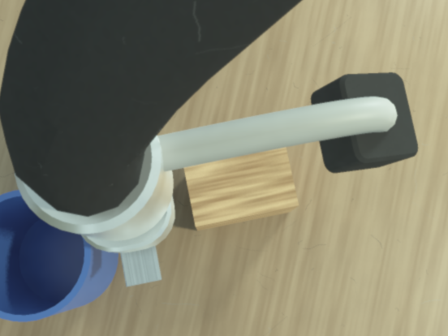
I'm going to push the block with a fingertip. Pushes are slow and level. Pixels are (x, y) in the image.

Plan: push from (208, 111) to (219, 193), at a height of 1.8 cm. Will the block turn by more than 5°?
Yes

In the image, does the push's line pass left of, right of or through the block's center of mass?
Left of it

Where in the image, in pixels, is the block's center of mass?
(239, 189)

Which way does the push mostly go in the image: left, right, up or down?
down
